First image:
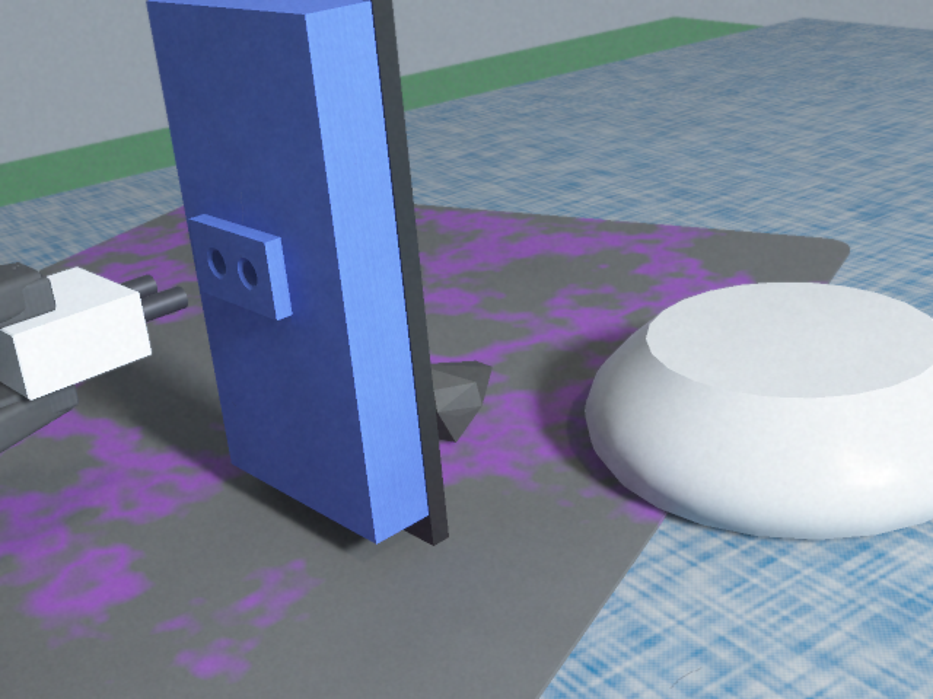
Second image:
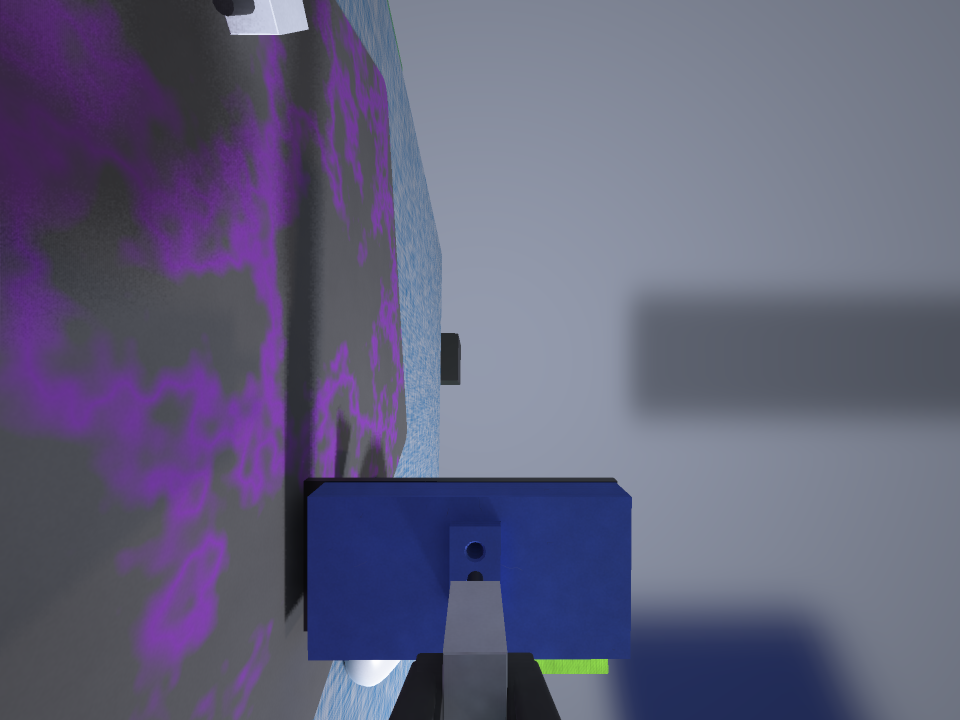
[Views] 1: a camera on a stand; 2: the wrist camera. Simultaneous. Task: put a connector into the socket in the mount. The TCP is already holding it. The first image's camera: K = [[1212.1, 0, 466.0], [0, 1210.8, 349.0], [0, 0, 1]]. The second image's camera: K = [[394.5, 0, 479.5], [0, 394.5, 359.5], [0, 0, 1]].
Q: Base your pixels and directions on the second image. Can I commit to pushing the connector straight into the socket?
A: Yes. It's lined up and straight, so slide it straight in.
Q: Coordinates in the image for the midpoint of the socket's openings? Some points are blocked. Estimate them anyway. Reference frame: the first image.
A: (231, 268)
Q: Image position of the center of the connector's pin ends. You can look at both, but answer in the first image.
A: (166, 290)
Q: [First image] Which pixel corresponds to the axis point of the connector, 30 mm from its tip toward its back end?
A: (29, 338)
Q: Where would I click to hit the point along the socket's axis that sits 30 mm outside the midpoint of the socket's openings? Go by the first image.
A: (105, 312)
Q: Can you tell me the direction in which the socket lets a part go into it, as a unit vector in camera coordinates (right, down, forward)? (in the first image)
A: [0.72, -0.33, 0.60]
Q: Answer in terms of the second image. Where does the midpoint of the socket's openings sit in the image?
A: (475, 569)
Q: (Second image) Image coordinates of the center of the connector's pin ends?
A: (475, 598)
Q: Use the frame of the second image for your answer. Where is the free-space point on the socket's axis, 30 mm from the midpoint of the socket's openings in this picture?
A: (474, 632)
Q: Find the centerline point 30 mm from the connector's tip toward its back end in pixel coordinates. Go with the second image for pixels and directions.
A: (475, 683)
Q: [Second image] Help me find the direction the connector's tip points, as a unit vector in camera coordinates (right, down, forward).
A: [-0.01, -0.02, 1.00]
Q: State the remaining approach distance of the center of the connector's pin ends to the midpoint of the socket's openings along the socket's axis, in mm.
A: 16.0 mm
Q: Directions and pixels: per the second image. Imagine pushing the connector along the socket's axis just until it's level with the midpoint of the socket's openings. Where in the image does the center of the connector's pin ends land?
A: (475, 569)
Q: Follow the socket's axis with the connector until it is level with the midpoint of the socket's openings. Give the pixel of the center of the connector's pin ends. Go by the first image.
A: (231, 268)
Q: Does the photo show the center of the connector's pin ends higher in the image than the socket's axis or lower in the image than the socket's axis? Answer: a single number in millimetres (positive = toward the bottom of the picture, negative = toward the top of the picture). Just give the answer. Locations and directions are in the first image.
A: -0.1
